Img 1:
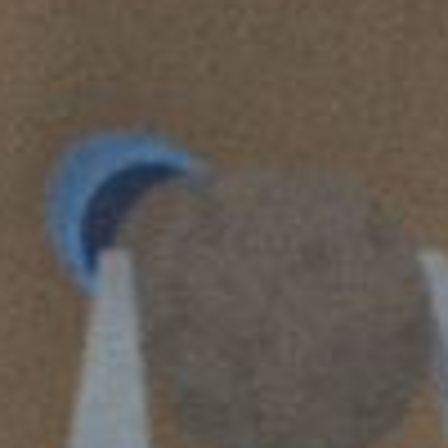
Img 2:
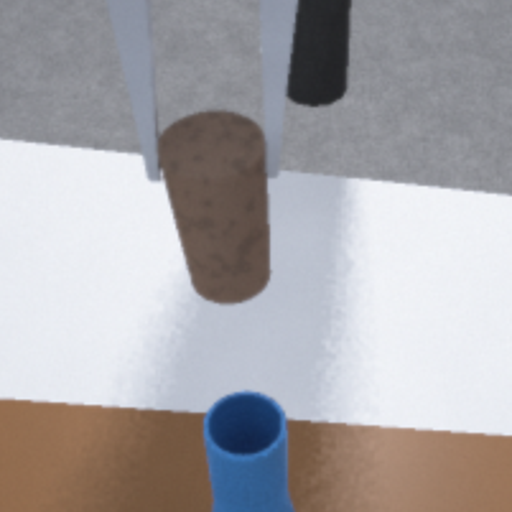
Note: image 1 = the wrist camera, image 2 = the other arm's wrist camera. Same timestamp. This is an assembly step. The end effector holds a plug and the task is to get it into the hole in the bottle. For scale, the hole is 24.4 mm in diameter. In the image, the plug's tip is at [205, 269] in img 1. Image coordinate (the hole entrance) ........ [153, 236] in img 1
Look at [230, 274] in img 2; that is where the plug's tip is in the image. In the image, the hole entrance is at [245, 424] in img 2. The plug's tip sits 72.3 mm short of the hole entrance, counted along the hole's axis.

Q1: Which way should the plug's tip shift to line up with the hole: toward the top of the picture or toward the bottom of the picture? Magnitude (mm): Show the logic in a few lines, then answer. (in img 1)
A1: Tip at [205, 269], hole at [153, 236]
Gap along the axis ≈ 72.3 mm
Pushed straight in, it lands at [156, 229]
Its miss has a component of 6.8 px toward the top of the picture
Scale that way ≈ 6.29 px/mm
Offset = 6.8 / 6.29 = 1.1 mm
Answer: Down, 1.1 mm
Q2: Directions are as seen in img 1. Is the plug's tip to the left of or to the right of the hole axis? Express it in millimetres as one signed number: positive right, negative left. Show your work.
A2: Tip at [205, 269], hole at [153, 236]
Gap along the axis ≈ 72.3 mm
Pushed straight in, it lands at [156, 229]
Its miss has a component of 2.4 px right
Scale that way ≈ 6.1 px/mm
Offset = 2.4 / 6.1 = 0.4 mm
Answer: 0.4
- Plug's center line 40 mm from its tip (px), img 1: [277, 311]
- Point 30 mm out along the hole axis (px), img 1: [169, 250]
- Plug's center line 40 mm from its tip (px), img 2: [212, 155]
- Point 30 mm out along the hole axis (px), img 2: [240, 368]
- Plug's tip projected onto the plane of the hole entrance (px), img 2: [243, 426]
